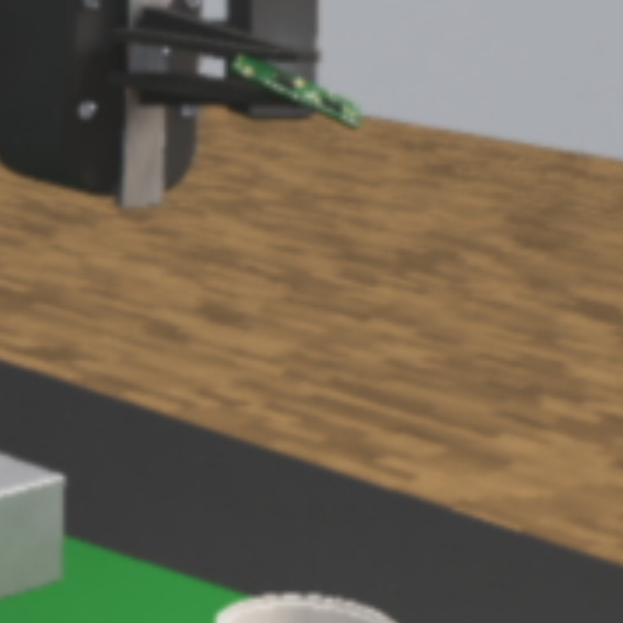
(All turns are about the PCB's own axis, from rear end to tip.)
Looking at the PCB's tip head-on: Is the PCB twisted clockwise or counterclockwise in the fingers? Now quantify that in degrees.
Clockwise, 22°
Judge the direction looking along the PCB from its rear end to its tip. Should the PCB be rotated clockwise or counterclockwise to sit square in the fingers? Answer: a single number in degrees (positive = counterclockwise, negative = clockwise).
-22
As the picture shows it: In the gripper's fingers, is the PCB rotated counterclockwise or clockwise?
Clockwise
